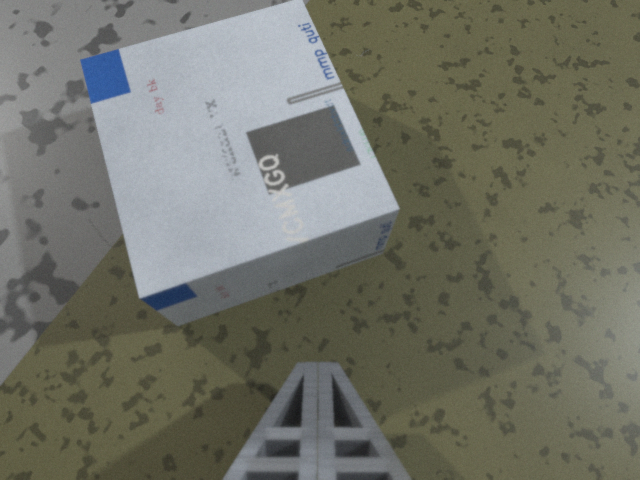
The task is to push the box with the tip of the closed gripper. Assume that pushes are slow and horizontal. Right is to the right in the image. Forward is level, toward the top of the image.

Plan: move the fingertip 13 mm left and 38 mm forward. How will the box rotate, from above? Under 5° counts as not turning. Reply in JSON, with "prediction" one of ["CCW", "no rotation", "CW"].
{"prediction": "no rotation"}

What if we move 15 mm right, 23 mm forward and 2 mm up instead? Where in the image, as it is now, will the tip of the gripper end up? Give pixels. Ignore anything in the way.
(382, 278)

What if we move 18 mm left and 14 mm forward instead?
(240, 316)

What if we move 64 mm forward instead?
(318, 128)
